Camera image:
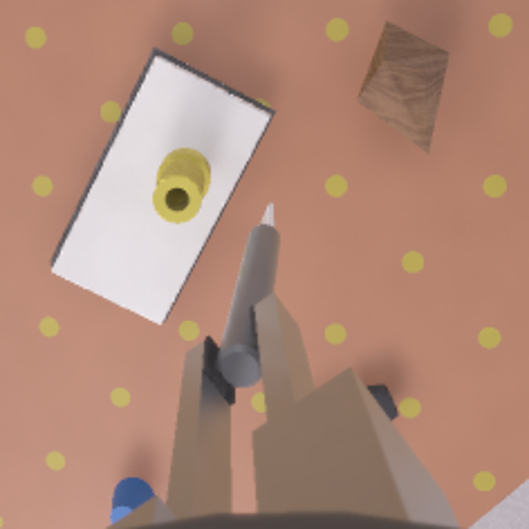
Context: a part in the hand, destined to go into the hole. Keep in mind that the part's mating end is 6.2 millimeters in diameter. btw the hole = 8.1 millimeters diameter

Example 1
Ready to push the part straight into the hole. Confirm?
No. Tilt the part's back end 6 degrees right and 5 degrees toward the top of the picture, pivoting on its tip. Shift the part 31 mm left and 1 mm toward the top of the picture. Then slide it straight in.
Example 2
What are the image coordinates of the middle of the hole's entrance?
[177, 199]
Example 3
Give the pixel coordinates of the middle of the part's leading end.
[271, 204]
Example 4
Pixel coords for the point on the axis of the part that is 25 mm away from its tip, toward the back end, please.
[266, 227]
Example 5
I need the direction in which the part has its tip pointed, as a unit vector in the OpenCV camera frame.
[0.11, -0.29, 0.95]
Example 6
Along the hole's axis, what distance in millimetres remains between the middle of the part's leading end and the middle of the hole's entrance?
Unclear when looking along the axis: about 0 to 25 mm. A look from the side would help.
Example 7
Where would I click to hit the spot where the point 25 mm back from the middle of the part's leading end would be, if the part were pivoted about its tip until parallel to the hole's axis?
[275, 221]
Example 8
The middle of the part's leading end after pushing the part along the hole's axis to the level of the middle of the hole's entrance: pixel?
[270, 203]
